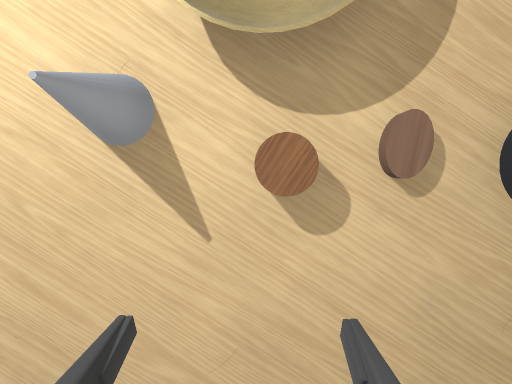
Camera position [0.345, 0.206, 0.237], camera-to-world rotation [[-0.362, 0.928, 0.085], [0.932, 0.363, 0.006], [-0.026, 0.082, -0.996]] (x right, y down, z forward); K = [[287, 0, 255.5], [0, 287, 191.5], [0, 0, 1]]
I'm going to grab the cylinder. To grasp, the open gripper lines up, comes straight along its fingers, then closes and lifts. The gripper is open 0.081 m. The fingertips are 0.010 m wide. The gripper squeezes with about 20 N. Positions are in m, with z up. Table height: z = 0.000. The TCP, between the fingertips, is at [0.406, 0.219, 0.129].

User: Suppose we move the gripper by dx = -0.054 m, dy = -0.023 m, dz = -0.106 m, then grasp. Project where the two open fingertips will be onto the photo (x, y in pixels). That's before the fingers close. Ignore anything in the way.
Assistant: [192, 172] and [301, 172]

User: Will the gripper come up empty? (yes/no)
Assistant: yes
